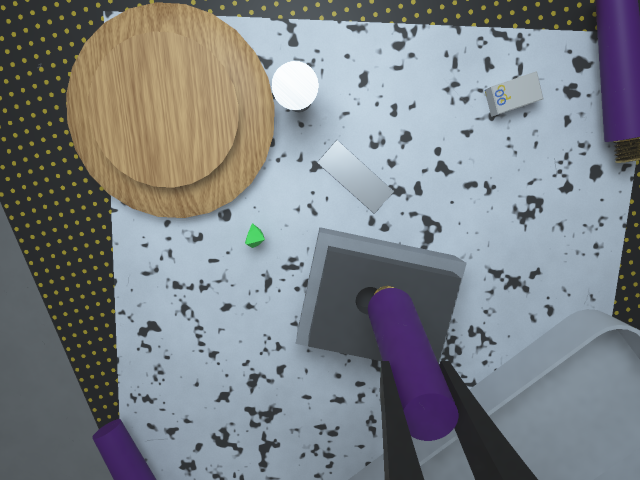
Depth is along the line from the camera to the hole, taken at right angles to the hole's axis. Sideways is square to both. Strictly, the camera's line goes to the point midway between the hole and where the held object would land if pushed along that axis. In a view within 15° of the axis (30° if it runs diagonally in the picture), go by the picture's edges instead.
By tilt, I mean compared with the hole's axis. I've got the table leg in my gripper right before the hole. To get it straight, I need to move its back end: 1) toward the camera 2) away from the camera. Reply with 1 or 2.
1
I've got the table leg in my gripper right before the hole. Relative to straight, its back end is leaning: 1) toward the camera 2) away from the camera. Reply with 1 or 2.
2
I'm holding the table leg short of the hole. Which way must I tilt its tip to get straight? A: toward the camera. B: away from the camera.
B
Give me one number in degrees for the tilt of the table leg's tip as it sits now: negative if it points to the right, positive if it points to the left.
-3°
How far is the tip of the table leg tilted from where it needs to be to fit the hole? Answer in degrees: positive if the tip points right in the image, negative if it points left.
+3°
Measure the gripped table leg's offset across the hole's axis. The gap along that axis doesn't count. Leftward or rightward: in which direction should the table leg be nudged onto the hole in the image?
Leftward
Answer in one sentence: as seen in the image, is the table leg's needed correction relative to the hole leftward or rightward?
Its needed correction is leftward.
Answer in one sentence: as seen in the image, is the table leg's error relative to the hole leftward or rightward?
Its error is rightward.
